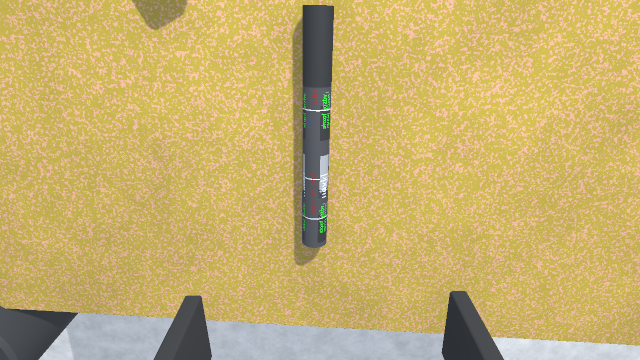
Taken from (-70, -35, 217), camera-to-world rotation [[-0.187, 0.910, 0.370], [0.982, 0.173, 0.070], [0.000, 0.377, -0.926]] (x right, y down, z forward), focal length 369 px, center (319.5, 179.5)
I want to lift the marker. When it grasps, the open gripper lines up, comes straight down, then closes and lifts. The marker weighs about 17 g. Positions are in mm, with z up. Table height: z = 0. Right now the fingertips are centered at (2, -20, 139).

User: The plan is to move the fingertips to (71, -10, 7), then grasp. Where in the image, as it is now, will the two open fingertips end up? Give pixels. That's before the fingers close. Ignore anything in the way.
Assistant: (270, 261) and (365, 259)

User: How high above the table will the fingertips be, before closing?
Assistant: 7 mm

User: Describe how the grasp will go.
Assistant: The fingers miss it, and close on air.

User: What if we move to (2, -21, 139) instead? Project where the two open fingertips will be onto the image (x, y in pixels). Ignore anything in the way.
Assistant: (204, 324) and (440, 320)

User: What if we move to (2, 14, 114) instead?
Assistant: (329, 283) and (516, 280)
